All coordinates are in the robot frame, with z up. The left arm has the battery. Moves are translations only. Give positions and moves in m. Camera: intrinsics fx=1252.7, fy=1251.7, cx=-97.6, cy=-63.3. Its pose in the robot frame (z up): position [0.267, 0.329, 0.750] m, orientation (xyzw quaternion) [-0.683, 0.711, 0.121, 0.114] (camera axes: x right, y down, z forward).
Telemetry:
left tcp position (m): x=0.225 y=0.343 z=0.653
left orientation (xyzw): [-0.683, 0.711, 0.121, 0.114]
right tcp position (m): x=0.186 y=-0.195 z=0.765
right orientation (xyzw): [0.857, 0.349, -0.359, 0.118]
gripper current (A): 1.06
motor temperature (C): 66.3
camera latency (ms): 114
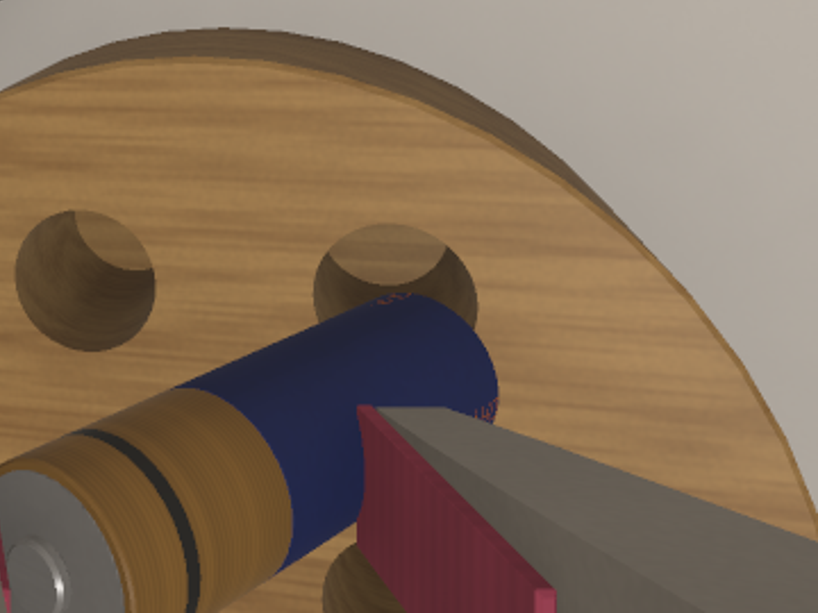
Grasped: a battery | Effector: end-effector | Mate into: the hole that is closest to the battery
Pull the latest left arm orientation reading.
[-0.683, 0.711, 0.121, 0.114]

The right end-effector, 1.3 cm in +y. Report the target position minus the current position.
x=0.000 y=0.013 z=0.000
